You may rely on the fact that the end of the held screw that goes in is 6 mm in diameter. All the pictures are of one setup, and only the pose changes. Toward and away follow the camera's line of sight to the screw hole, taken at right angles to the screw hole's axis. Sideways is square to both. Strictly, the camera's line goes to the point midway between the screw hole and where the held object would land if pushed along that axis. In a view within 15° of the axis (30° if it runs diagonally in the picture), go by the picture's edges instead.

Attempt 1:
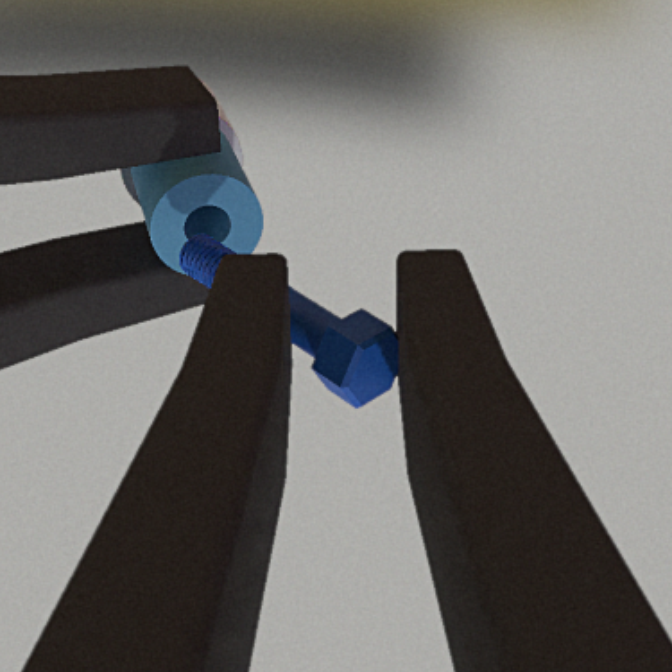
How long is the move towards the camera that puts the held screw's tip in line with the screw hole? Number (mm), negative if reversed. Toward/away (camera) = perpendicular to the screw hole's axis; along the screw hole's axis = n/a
-1.2
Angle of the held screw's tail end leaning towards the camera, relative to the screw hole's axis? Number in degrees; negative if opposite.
-9
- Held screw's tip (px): x=195, y=253
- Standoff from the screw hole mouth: 7.7 mm

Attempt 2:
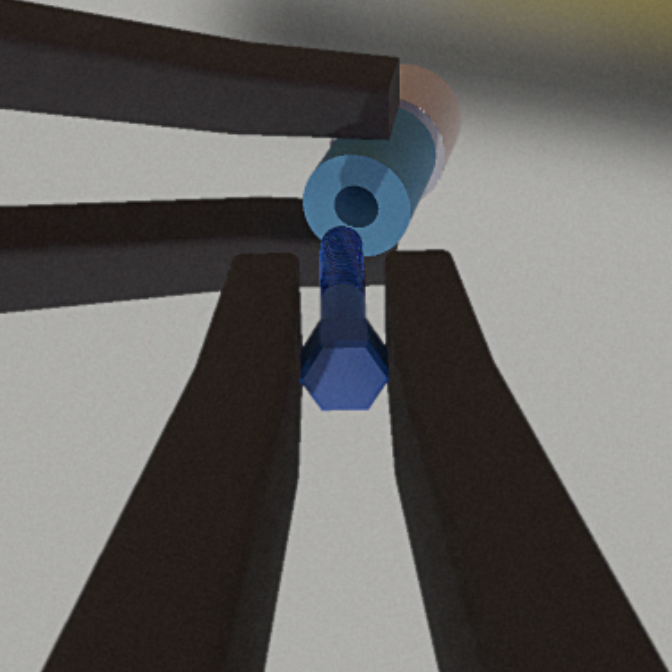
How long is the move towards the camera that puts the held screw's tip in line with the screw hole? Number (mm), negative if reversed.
1.5
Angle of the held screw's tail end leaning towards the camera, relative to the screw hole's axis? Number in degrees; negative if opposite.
7
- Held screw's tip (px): x=341, y=244
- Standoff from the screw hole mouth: 9.0 mm

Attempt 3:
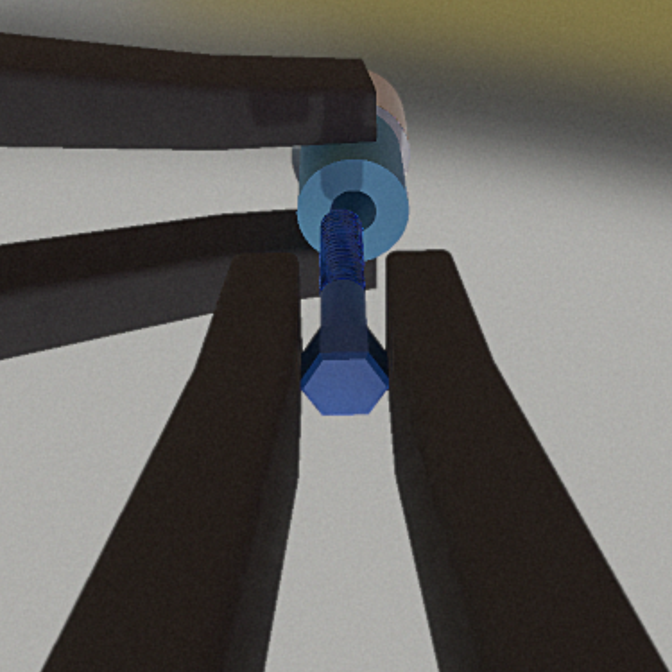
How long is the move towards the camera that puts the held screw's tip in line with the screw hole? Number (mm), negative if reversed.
-0.6
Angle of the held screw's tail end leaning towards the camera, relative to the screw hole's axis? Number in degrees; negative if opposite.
-7
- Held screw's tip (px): x=341, y=226
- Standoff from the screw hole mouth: 6.0 mm

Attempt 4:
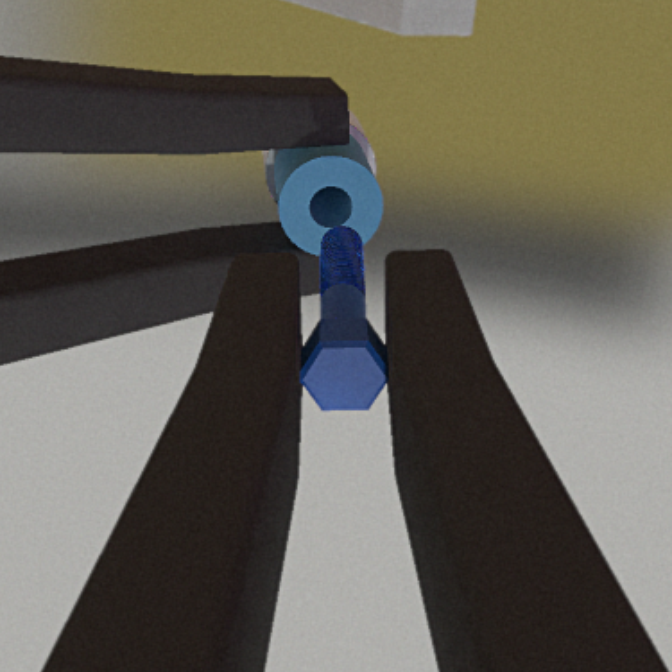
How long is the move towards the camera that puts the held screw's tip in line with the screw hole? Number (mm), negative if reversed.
0.1
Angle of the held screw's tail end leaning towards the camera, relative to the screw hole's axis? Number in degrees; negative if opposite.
-6
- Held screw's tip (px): x=341, y=244
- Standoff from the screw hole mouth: 17.5 mm

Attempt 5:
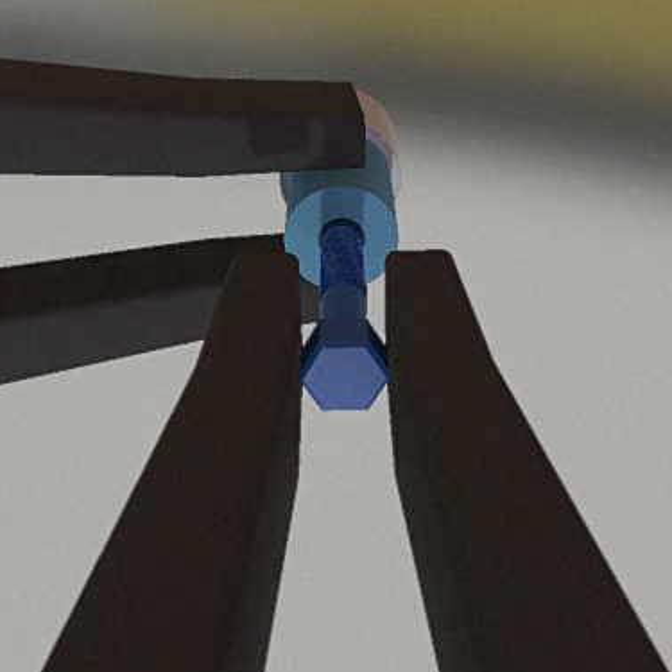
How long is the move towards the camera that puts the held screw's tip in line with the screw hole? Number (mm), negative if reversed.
0.0
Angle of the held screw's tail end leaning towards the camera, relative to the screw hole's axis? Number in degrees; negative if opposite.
0
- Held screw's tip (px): x=341, y=244
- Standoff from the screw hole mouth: 1.5 mm

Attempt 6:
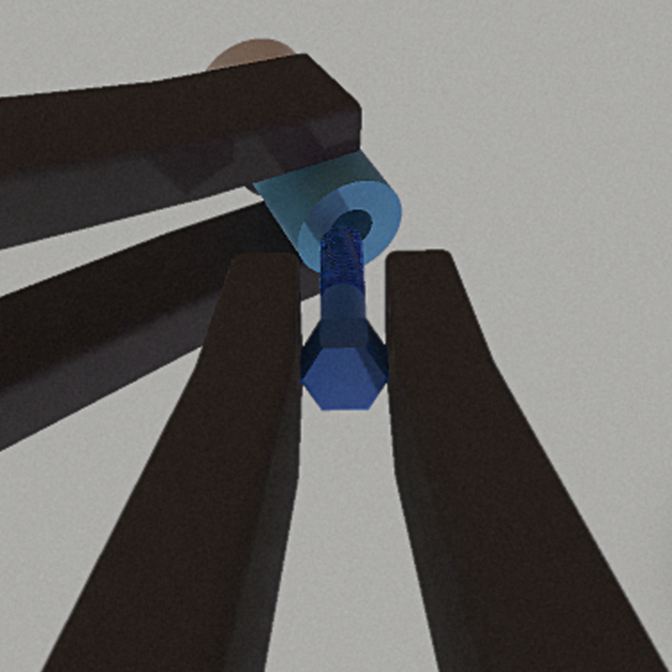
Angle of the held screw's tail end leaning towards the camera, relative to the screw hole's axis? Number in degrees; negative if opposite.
25
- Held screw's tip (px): x=341, y=244
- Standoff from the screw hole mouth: 1.4 mm

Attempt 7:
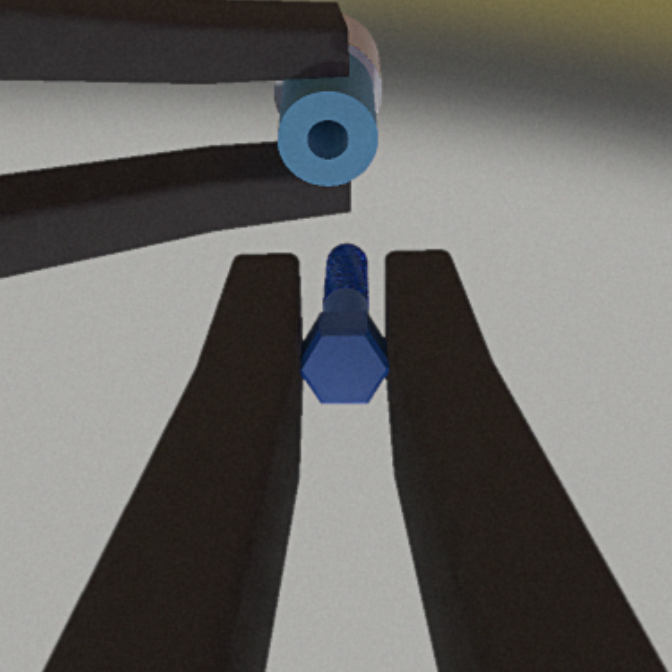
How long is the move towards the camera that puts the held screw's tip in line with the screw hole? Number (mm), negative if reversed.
6.6
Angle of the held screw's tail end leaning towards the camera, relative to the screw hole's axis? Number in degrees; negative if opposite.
8
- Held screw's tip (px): x=347, y=262
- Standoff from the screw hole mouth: 28.8 mm

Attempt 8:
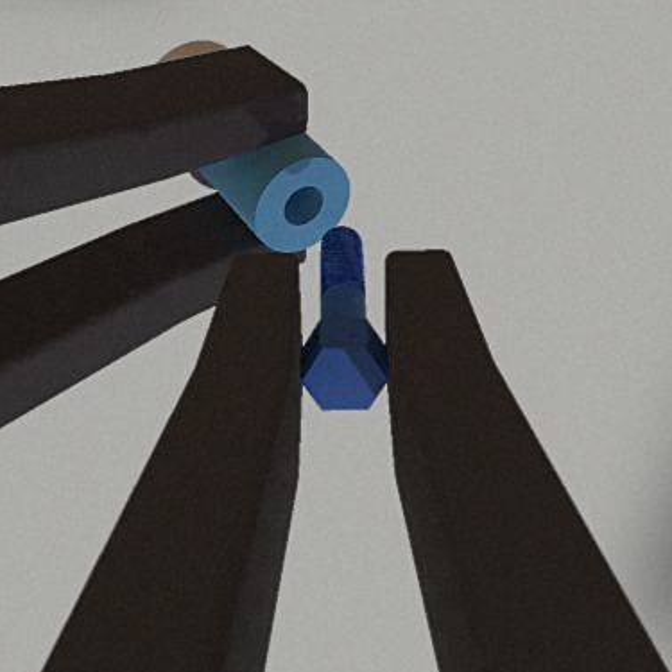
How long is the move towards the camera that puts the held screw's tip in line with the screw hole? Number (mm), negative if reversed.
-1.3
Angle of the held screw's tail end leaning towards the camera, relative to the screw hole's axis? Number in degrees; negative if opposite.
27
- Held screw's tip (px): x=341, y=244
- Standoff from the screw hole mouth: 12.1 mm
